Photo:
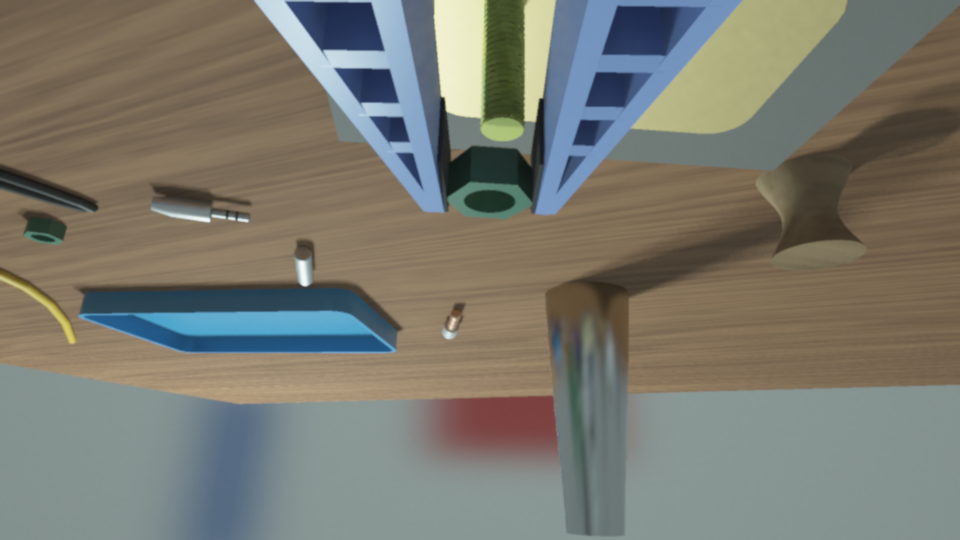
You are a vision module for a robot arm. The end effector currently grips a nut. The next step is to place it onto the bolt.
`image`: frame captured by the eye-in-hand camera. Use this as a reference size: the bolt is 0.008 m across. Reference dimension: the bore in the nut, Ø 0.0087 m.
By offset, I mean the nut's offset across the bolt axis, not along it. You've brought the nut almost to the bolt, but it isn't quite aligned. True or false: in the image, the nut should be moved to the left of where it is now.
False

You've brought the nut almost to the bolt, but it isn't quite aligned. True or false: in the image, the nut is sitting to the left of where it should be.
True
